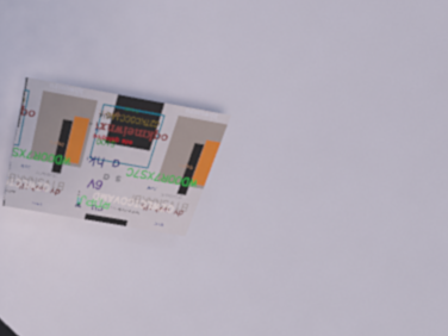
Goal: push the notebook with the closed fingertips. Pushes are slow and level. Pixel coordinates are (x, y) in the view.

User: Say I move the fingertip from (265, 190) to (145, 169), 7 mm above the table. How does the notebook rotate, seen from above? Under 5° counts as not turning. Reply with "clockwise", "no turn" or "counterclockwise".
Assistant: no turn
